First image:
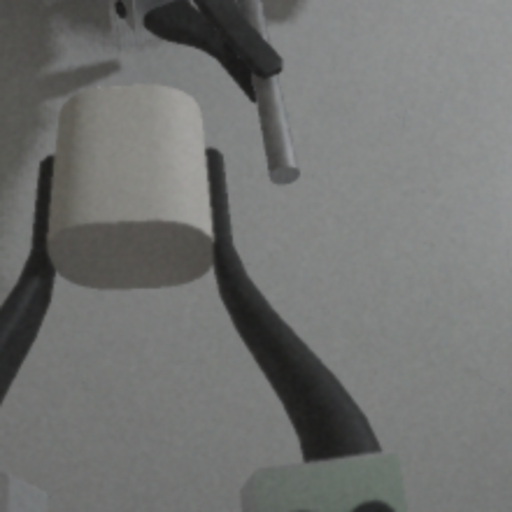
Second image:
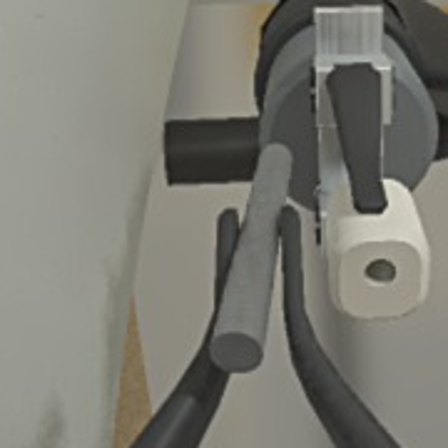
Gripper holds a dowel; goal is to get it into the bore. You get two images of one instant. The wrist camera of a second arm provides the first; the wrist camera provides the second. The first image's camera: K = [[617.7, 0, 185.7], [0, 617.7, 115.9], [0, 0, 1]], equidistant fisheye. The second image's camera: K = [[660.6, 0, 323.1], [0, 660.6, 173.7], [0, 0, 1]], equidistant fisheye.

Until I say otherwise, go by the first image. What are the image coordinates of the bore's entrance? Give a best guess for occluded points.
(143, 120)
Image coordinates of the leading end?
(284, 175)
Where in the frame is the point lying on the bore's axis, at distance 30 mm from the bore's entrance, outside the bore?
(142, 8)
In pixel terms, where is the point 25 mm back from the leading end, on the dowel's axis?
(267, 88)
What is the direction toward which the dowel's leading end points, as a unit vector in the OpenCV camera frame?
[0.05, 0.73, -0.68]
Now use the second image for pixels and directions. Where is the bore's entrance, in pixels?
(380, 272)
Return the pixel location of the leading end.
(276, 158)
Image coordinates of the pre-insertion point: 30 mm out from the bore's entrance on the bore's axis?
(397, 363)
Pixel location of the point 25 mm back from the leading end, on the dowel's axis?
(263, 219)
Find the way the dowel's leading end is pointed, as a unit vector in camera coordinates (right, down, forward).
[0.01, -0.40, 0.91]
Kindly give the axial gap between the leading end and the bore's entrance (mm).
0.9
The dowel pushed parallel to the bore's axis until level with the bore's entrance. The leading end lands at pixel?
(276, 156)
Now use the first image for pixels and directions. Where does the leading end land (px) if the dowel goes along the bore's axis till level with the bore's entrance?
(285, 179)
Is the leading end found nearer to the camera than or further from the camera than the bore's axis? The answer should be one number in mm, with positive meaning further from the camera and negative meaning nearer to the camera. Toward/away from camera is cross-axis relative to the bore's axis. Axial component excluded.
23.1
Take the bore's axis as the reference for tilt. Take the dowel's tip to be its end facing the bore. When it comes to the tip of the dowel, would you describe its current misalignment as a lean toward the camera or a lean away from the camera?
Toward
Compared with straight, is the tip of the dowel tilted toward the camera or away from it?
The tip is tilted 2° toward the camera.
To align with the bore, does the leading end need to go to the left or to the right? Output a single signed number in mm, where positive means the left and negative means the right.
25.1
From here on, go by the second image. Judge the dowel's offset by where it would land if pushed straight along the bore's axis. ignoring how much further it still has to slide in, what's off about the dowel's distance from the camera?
it's too close
